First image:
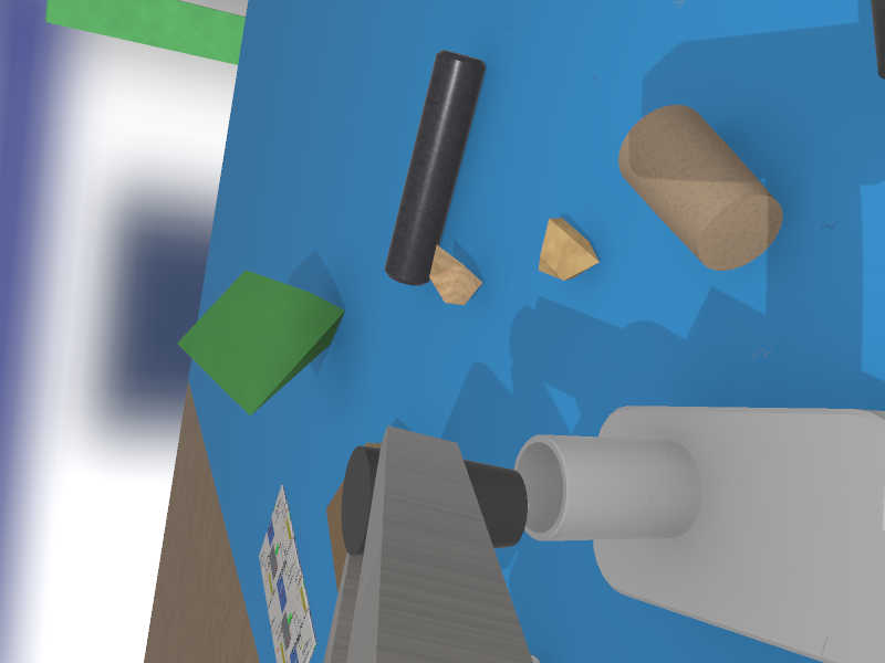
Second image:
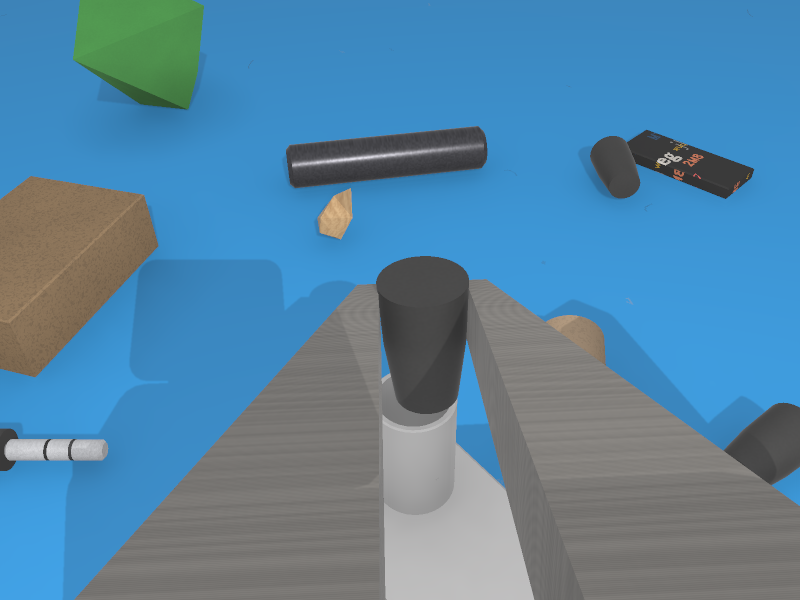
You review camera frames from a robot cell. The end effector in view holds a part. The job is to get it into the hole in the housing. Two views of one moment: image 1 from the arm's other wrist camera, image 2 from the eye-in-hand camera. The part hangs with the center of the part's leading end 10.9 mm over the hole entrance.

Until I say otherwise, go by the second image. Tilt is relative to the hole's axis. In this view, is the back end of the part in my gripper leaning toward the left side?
Yes
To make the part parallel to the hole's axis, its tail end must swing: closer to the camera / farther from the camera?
closer
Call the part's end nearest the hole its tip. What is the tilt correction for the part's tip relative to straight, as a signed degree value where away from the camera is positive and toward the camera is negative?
+5.4°
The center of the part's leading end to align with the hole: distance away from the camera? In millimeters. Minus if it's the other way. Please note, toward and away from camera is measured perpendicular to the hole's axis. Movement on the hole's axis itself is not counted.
+8.3
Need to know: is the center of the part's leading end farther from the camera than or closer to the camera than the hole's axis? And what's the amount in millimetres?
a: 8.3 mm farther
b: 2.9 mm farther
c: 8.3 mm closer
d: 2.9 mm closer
c
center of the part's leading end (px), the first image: [510, 507]
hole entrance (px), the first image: [537, 487]
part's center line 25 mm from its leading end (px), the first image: [375, 500]
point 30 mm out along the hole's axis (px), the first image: [394, 485]
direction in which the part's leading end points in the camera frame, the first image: [0.93, 0.12, 0.34]
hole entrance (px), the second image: [413, 397]
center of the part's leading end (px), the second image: [426, 392]
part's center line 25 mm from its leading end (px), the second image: [423, 296]
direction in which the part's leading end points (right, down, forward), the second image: [0.05, 0.82, 0.57]
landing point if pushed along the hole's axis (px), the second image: [426, 425]
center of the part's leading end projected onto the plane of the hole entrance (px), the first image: [561, 507]
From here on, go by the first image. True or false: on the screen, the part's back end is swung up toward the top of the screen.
True
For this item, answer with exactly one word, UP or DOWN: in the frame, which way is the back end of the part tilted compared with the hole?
UP
